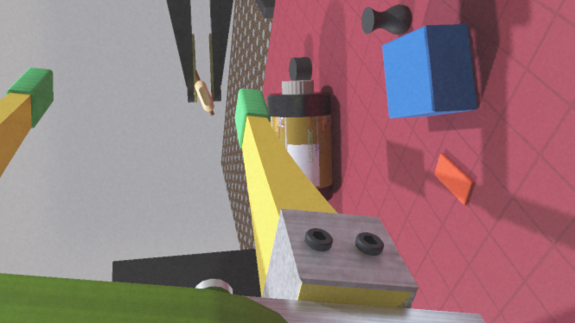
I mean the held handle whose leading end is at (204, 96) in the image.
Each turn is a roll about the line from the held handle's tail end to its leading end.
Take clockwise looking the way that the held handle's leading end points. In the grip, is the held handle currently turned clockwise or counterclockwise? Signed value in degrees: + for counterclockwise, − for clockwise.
-20

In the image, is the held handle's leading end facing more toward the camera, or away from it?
Toward
